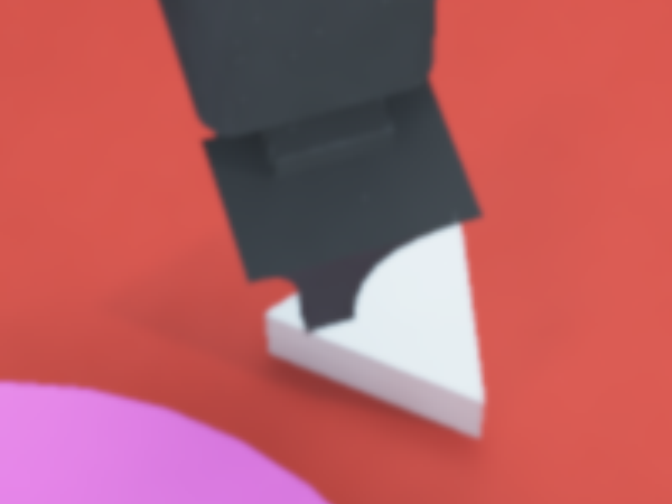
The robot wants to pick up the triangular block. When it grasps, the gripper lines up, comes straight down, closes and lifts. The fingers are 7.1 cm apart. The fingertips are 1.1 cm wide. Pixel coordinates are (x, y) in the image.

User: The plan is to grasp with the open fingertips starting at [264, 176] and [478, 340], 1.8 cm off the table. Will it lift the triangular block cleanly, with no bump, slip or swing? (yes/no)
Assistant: no
